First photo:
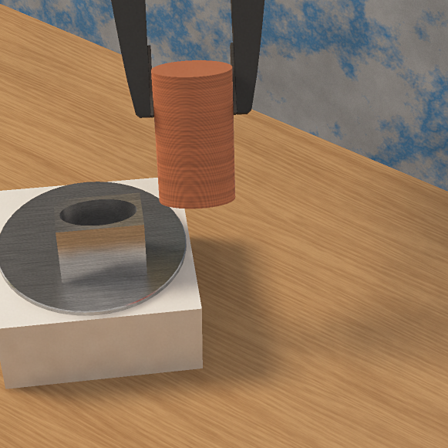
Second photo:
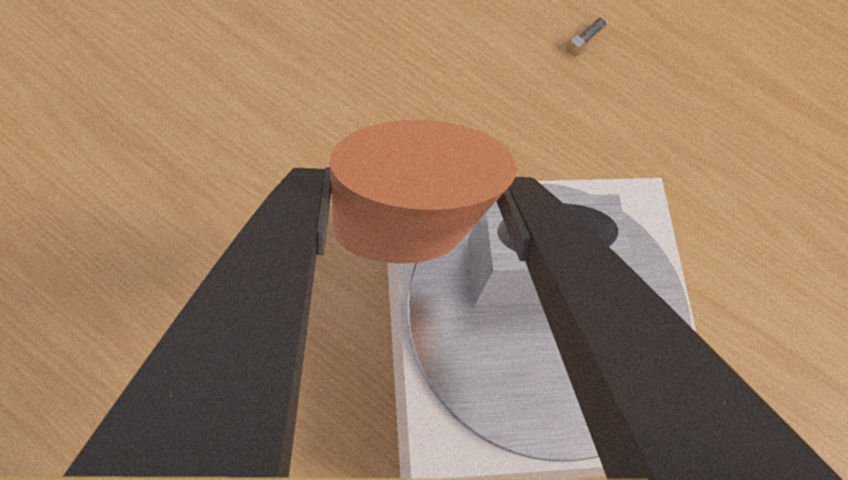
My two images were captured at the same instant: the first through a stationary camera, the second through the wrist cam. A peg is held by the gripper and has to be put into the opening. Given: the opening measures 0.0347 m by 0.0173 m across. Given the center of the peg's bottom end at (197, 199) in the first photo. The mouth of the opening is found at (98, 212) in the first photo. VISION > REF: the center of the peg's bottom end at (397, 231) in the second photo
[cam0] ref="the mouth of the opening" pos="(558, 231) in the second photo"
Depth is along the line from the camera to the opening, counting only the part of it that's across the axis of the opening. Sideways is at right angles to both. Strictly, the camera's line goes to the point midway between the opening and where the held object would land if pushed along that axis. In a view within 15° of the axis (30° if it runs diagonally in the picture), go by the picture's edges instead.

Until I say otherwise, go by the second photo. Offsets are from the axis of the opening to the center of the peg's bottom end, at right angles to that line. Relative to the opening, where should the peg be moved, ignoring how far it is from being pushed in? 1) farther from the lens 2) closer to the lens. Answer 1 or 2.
1
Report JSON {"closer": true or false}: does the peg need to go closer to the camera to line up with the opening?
{"closer": false}
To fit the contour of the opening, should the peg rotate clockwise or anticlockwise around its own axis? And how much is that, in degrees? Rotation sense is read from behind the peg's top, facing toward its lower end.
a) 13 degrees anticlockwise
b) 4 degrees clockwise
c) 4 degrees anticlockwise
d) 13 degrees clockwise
c
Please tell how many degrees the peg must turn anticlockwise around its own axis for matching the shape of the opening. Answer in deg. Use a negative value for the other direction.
4
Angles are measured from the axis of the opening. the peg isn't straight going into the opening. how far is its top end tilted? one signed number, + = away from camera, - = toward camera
-11°
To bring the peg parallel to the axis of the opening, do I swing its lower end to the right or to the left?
right
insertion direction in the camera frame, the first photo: [-0.03, 0.69, 0.72]
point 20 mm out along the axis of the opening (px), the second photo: (579, 199)
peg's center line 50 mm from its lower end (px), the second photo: (416, 183)
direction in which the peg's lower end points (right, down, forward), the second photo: [-0.10, 0.19, 0.98]
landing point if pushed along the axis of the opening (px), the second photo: (397, 236)
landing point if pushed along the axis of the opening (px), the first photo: (197, 203)
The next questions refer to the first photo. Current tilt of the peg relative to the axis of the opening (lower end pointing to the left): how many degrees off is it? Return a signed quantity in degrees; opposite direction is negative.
-1
